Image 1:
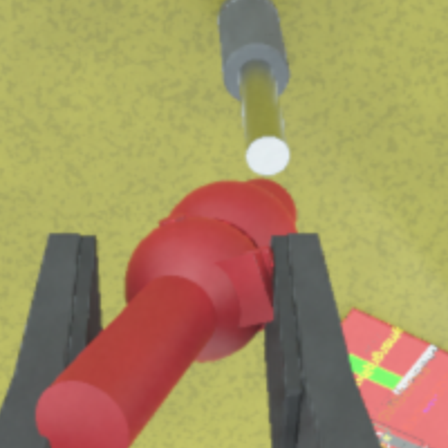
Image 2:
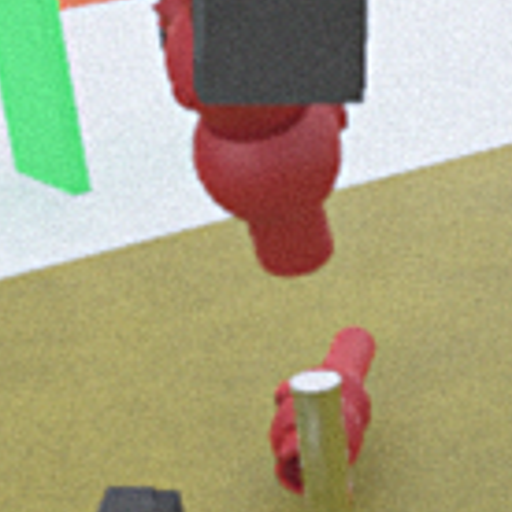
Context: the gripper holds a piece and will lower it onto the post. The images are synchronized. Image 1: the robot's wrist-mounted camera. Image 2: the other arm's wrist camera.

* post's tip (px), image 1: (267, 156)
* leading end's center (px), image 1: (262, 211)
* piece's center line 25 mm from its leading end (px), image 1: (219, 262)
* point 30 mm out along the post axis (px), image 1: (279, 238)
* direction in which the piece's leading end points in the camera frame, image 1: [0.33, -0.38, 0.87]
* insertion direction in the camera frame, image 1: [0.00, -0.57, 0.82]
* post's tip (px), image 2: (315, 380)
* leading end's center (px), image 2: (296, 253)
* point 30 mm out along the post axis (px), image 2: (294, 203)
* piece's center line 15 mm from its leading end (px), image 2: (274, 176)
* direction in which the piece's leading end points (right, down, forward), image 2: [0.09, 0.62, 0.78]
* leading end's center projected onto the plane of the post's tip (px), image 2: (312, 386)
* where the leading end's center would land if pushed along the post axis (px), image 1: (255, 151)
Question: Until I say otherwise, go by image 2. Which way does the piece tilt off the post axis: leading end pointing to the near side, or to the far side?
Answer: far side
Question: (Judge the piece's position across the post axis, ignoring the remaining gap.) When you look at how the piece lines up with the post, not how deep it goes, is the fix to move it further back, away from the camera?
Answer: Yes
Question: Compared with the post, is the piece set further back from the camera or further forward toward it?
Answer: Further forward
